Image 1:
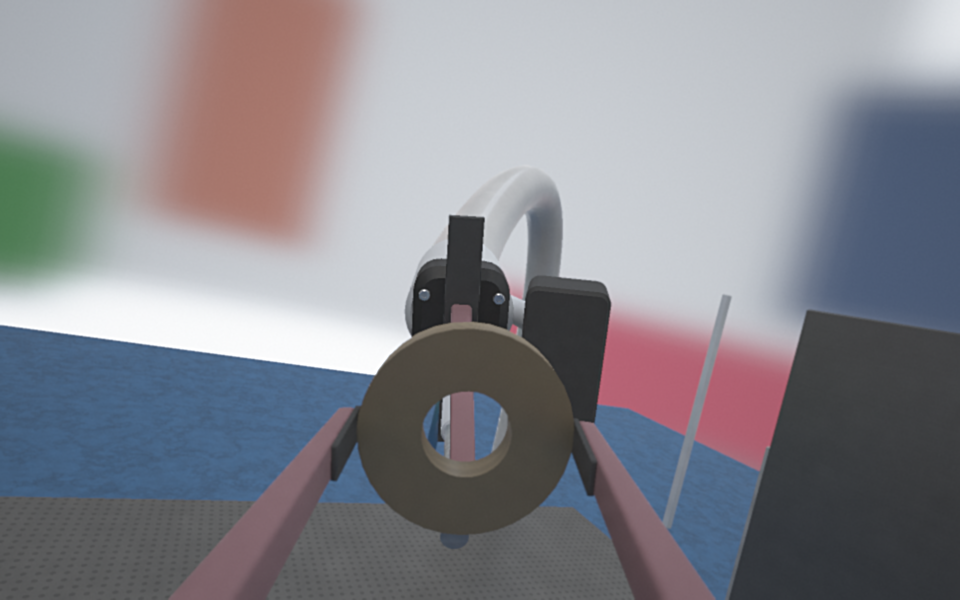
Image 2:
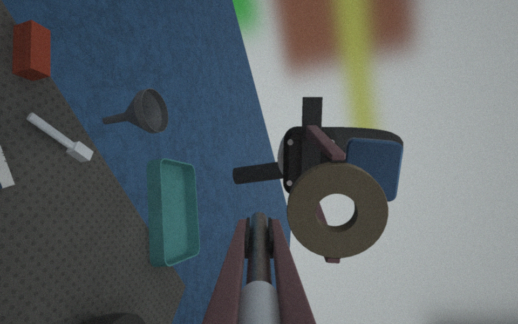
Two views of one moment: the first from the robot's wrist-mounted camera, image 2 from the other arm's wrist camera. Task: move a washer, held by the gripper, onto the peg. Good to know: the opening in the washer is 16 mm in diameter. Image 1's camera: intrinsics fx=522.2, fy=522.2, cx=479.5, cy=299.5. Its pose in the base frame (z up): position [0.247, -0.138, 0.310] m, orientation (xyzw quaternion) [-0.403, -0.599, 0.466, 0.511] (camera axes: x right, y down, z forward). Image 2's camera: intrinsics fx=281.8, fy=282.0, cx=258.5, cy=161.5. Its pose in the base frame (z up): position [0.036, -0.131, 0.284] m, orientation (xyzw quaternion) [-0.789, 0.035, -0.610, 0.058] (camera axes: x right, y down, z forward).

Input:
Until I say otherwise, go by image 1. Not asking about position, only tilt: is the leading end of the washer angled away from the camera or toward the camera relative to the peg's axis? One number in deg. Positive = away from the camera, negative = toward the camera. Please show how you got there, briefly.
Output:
Leading end at [465, 421]
10 mm back along its center line: [467, 444]
If it were straight, that would be at [466, 451]
The difference has a component of 6.5 px toward the camera
At about 5.19 px/mm, that's 6.5 / 5.19 = 1.3 mm
Its tail end leans asin(1.3 / 10) = 7° that way, so its leading end points away from the camera
=> 7

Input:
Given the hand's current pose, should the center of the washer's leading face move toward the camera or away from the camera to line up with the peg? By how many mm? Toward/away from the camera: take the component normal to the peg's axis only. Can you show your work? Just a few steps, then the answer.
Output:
Image 1: leading end at [465, 421], peg at [454, 537]
Image 2: leading end at [336, 213], peg at [259, 219]
Let g be the gap along the axis, d the offset away from image 1's camera, and s the offset to the right in image 1
s ≈ 2.4 mm
In image 1 it looks -19.8 mm out along the axis: 0.65 g + 0.76 d - 0.01 s = -19.8
In image 2 it looks 30.2 mm across the axis (right is positive): -1.0 d + 0.06 s = 30.2
Solving: g = 4.7 mm, d = -30.1 mm
=> 30.1 mm away

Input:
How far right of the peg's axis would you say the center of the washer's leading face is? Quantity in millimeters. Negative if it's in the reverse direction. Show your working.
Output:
Leading end at [465, 421], peg at [454, 537]
Gap along the axis ≈ 4.9 mm
Pushed straight on, it lands at [465, 409]
Its miss has a component of 11.5 px right
Scale that way ≈ 4.86 px/mm
Offset = 11.5 / 4.86 = 2.4 mm
=> 2.4

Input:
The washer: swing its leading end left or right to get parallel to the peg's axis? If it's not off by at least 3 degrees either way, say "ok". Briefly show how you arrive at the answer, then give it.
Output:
Leading end at [465, 421]
10 mm back along its center line: [467, 444]
If it were straight, that would be at [466, 451]
The difference has a component of 0.9 px right
At about 5.87 px/mm, that's 0.9 / 5.87 = 0.2 mm
Its tail end leans asin(0.2 / 10) = 1° that way, so its leading end points left
=> ok
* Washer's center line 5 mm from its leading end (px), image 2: [334, 208]
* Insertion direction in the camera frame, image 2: [0.00, 0.20, -0.98]
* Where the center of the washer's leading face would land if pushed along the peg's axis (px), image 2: [340, 218]
